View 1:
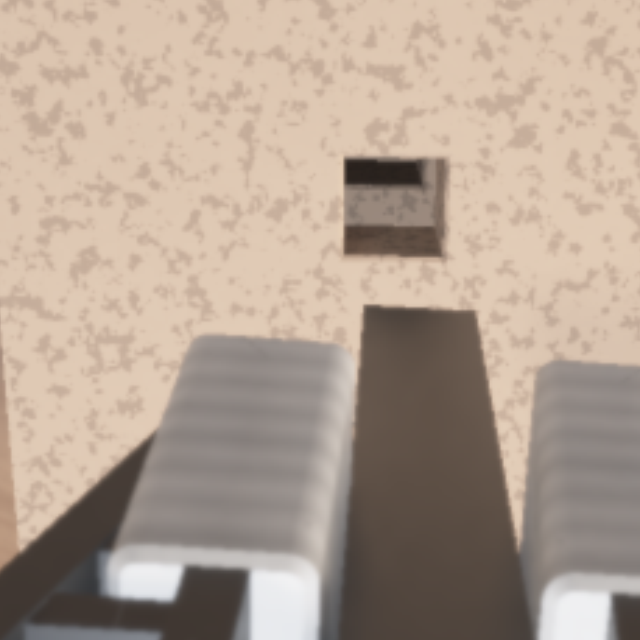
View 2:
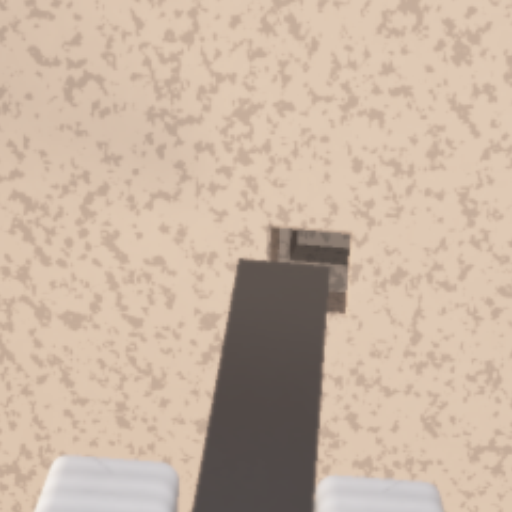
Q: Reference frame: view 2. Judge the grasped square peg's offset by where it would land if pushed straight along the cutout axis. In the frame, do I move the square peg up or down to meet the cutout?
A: down
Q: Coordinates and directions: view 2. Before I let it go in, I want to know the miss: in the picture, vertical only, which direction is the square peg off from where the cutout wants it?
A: Up
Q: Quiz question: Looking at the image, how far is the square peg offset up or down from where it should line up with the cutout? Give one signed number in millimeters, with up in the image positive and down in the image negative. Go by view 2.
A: +3.0 mm
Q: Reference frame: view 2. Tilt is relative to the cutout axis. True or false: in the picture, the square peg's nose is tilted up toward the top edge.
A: True
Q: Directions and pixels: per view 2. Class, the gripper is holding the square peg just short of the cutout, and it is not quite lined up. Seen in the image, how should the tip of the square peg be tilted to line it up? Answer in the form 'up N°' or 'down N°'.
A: down 8°
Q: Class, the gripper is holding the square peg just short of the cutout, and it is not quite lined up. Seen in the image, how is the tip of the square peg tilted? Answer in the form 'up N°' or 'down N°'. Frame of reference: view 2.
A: up 8°
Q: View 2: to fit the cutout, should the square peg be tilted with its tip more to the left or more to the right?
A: right
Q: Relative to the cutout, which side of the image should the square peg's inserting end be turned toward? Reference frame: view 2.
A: Right
